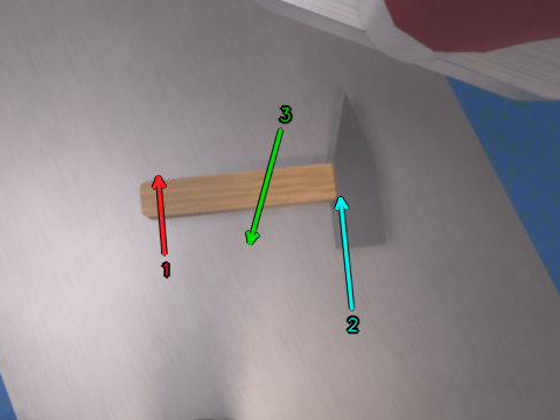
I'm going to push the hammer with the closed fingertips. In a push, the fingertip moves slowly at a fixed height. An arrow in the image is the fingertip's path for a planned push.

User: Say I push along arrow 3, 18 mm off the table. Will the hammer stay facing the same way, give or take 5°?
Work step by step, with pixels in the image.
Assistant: The push goes from [280, 130] to [250, 242].
In the image, it goes mostly down.
The center of mass is at [343, 186].
The push's line passes left of the center of mass.
Pushing down, left of the center of mass, turns it counterclockwise.
Answer: No
